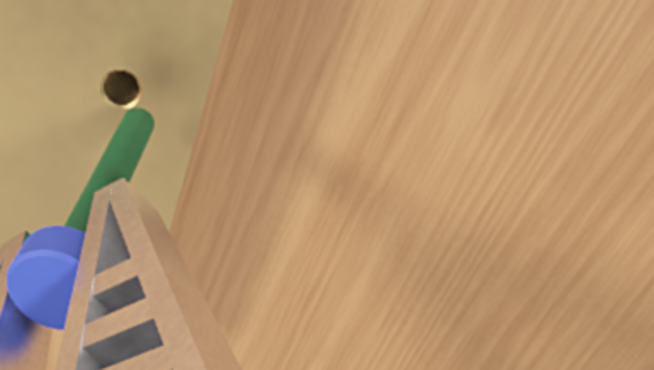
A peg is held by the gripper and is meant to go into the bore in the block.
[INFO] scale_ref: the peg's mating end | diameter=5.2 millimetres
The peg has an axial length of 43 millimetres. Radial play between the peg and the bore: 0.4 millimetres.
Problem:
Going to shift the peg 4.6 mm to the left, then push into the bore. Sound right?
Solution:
No. Tilt the peg's rear end 3° to the right and 4° nearer to the camera, pivoting on its tip. Then make that move, and push it straight in.
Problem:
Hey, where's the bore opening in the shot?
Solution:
[120, 89]
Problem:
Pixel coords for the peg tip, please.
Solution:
[139, 121]
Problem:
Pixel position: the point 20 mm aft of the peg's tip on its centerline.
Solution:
[106, 187]
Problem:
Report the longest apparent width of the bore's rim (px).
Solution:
36
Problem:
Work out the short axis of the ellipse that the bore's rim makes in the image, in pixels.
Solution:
34
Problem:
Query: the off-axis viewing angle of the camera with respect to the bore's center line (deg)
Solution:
24
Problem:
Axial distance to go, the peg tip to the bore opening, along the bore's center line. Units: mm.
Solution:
8.3 mm
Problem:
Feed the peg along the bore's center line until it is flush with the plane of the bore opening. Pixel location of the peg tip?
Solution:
[146, 100]
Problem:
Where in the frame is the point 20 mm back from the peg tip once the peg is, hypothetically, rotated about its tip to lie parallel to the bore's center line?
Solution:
[117, 183]
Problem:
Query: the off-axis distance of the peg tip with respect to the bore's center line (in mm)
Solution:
4.6
